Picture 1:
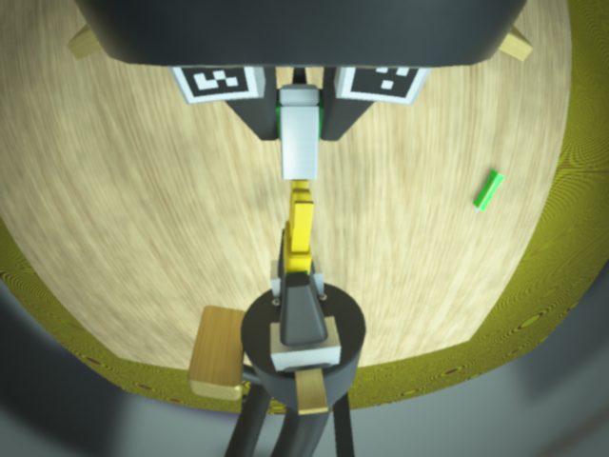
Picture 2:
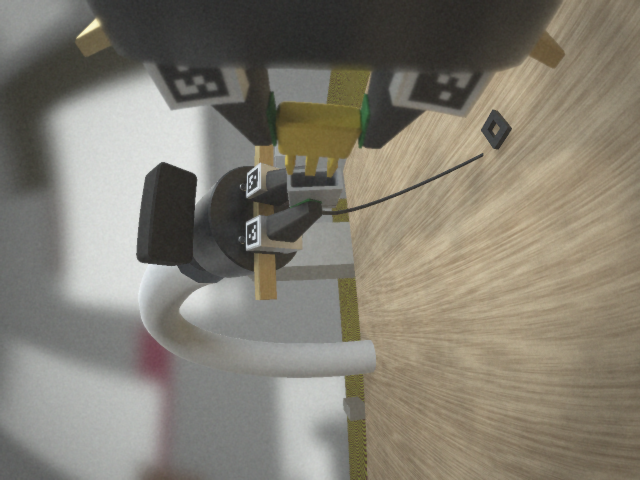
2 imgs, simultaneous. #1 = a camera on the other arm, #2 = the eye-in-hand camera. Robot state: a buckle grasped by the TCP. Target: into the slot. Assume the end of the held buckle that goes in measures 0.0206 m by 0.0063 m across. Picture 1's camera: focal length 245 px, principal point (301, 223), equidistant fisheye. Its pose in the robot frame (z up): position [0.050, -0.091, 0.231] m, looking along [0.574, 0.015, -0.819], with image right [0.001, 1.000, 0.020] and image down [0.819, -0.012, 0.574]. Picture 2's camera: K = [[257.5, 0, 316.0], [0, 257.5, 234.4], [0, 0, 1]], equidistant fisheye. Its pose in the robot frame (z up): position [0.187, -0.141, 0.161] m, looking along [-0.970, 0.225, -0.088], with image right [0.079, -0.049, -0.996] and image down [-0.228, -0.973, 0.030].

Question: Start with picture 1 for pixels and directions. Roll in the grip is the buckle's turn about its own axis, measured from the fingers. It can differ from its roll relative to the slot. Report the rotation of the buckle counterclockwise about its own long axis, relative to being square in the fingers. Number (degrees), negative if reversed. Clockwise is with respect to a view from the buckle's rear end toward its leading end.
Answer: 0
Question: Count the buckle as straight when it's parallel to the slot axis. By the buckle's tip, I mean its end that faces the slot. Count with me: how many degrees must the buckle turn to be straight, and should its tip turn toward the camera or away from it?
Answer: 2 degrees, away from the camera.
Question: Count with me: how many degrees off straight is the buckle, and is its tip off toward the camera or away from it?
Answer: 2 degrees, toward the camera.
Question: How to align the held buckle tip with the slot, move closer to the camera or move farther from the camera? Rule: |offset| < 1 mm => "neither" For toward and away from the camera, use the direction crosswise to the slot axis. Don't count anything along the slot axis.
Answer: farther
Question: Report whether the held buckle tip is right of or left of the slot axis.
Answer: right
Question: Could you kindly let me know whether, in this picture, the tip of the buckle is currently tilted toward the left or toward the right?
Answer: The tip is tilted toward the right.
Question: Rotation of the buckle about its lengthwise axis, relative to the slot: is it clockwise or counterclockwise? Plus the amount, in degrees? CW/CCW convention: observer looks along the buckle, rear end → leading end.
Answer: 5° clockwise
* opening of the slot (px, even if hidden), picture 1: (299, 164)
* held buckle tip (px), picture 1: (301, 190)
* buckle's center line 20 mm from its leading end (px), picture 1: (297, 234)
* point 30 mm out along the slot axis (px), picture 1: (300, 235)
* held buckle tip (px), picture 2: (310, 169)
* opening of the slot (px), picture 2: (314, 179)
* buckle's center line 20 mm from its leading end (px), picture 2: (314, 146)
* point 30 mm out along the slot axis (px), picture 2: (318, 142)
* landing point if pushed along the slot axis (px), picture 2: (309, 177)
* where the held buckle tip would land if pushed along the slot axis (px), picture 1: (301, 167)
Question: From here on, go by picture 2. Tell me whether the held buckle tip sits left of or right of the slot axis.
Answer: left
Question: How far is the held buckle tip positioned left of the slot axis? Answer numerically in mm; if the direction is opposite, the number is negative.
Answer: 2.4
